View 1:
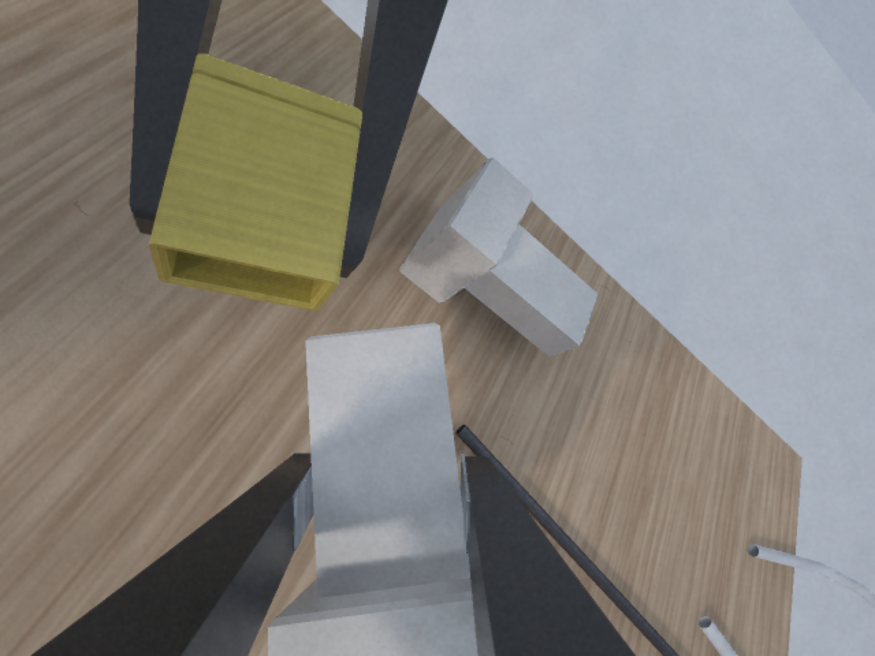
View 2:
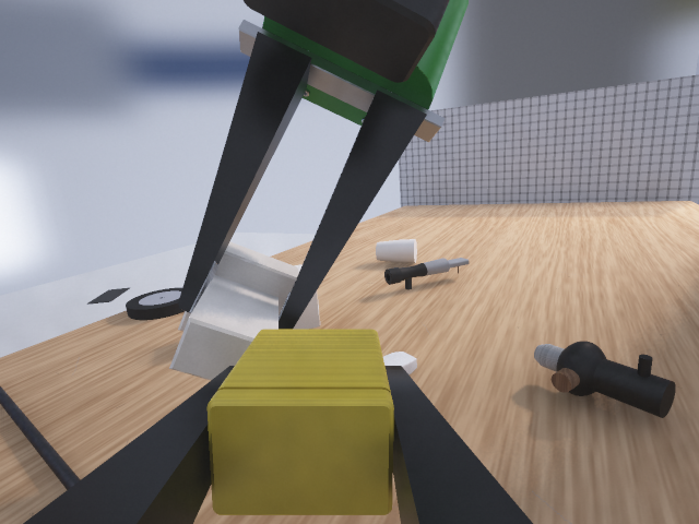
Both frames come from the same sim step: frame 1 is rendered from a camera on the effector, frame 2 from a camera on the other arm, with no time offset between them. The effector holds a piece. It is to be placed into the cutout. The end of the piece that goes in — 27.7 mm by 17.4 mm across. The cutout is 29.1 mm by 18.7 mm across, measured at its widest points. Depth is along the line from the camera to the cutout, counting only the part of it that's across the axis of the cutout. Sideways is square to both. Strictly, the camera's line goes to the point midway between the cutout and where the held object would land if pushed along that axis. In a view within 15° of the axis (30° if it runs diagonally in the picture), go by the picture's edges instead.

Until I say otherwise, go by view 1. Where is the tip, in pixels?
(377, 339)
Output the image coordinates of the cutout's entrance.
(246, 282)
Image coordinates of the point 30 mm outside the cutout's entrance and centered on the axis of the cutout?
(217, 430)
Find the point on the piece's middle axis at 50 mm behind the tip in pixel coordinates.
(398, 584)
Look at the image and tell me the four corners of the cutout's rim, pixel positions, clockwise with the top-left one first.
(163, 249), (326, 284), (309, 307), (170, 280)
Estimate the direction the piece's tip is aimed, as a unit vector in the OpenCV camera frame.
[-0.12, -0.96, 0.27]
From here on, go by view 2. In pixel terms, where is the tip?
(224, 358)
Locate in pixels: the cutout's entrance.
(318, 368)
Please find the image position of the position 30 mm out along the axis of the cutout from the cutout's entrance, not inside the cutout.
(324, 334)
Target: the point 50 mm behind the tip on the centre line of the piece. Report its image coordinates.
(239, 303)
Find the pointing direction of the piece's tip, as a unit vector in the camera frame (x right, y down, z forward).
[0.17, 0.23, -0.96]
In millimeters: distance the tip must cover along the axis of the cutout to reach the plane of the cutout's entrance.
7.0 mm
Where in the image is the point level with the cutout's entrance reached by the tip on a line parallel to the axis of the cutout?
(216, 368)
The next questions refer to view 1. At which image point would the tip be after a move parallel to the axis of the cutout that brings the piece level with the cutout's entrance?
(380, 309)
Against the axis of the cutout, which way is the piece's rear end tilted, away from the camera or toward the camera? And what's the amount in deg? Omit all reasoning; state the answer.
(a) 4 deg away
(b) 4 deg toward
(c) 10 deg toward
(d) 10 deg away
b
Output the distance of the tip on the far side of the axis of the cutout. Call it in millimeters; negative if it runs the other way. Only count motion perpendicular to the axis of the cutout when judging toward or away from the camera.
+4.1
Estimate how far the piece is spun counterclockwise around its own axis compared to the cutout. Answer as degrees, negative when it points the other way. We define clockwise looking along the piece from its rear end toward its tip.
+24
